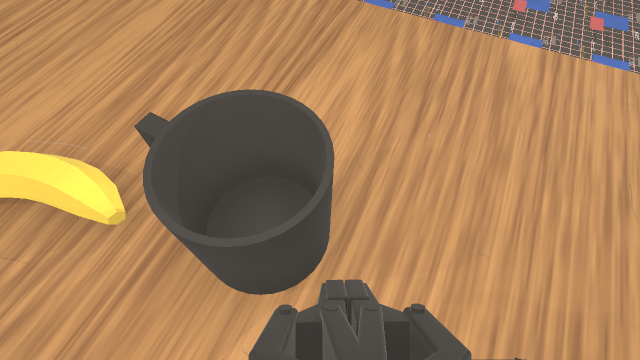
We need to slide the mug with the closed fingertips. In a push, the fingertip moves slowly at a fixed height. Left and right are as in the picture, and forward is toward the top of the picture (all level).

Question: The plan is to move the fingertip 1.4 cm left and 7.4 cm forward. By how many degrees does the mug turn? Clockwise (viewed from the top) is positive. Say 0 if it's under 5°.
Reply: -36

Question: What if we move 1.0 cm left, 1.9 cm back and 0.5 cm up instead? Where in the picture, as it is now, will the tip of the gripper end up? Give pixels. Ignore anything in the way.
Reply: (319, 355)

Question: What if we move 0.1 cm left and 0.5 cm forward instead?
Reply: (342, 293)

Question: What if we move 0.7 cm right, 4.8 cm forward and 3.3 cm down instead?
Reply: (349, 229)

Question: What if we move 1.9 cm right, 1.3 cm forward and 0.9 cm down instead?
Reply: (382, 280)

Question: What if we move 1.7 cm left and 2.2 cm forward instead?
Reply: (305, 253)

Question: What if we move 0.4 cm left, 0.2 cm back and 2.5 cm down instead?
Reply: (333, 319)
